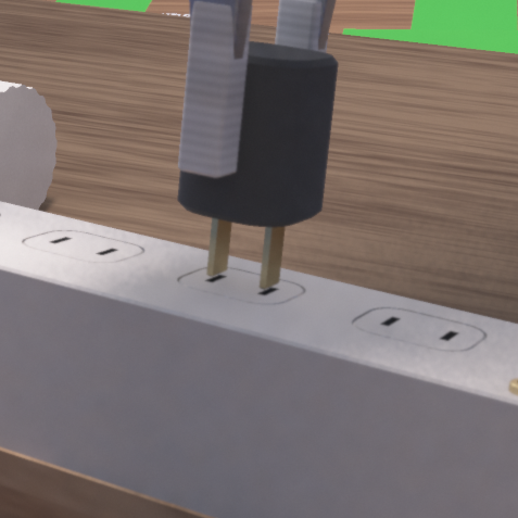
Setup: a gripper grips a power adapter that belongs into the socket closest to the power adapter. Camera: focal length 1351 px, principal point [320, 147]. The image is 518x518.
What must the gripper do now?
It's lined up and straight, so guide it straight in.
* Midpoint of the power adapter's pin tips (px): [242, 280]
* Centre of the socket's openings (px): [241, 284]
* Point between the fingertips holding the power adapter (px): [250, 159]
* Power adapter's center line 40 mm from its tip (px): [261, 94]
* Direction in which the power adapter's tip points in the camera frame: [-0.11, 0.98, 0.18]
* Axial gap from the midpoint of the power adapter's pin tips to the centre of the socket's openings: 1.1 mm
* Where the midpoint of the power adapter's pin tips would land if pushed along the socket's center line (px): [242, 284]
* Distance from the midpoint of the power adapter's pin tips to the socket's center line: 0.1 mm
